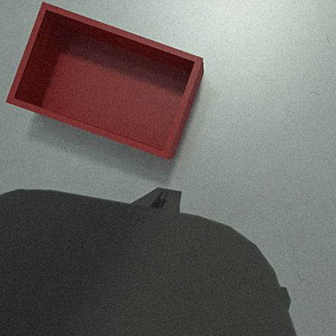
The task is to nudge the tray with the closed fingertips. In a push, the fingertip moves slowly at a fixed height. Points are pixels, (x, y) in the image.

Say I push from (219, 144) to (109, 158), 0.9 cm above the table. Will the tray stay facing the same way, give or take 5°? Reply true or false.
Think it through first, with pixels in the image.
In the image, it goes mostly left.
The center of mass is at (114, 87).
The push's line passes below the center of mass.
Pushing left, below the center of mass, turns it clockwise.
Answer: false
